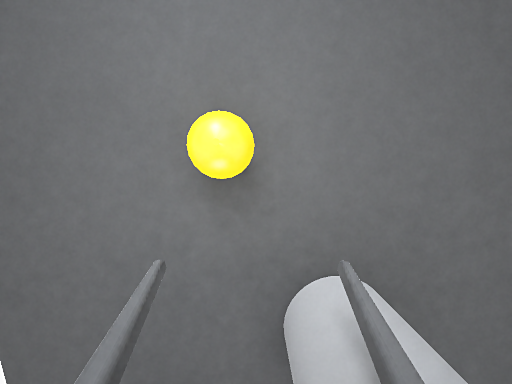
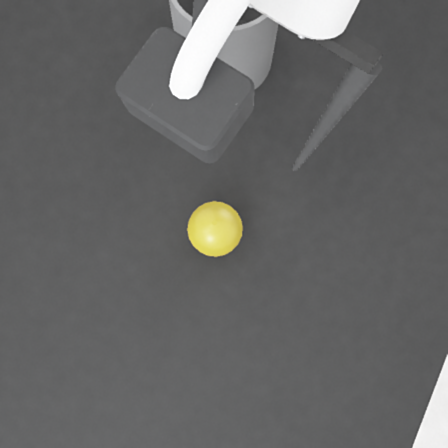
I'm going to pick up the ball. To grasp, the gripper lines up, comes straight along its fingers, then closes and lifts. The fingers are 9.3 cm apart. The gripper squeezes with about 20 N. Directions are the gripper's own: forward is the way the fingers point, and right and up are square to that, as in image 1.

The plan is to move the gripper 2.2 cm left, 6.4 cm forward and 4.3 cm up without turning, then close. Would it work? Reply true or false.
true

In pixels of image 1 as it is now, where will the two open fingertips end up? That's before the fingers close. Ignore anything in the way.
(152, 146) and (289, 148)
